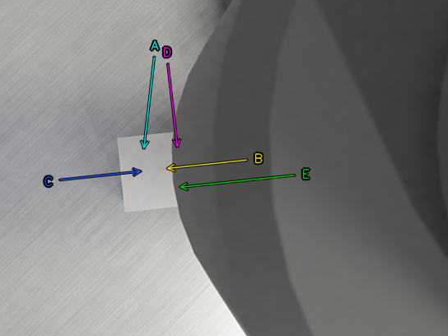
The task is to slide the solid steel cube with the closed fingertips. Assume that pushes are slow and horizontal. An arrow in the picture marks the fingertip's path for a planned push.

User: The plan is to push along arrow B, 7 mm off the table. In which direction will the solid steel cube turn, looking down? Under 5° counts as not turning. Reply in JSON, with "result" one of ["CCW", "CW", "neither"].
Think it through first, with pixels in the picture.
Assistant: The push goes from (246, 159) to (167, 168).
In the picture, it goes mostly left.
The center of mass is at (155, 170).
The push's line passes through the center of mass.
Pushing left, through the center of mass, slides it with almost no turn.
Answer: {"result": "neither"}
